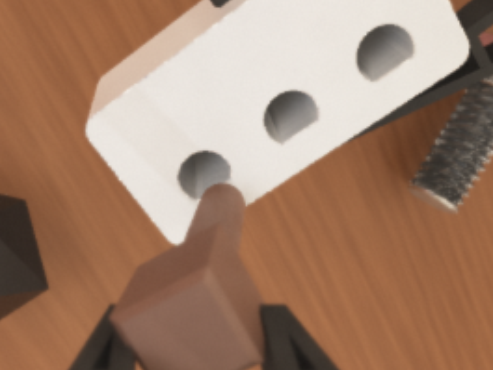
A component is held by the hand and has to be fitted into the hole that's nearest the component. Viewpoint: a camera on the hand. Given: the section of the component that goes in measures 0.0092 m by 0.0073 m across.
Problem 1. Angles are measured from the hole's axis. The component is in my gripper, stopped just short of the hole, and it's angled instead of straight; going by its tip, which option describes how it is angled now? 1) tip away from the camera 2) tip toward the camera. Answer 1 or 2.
1
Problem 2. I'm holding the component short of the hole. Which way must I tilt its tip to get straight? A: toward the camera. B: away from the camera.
A
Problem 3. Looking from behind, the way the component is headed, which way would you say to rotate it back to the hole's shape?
Counterclockwise.
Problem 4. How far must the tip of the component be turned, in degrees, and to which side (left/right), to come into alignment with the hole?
5 degrees, left
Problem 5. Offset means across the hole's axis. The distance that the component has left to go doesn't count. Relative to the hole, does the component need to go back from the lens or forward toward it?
Forward toward the lens, 6.1 mm.
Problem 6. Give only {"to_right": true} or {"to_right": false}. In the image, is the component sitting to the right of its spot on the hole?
{"to_right": true}
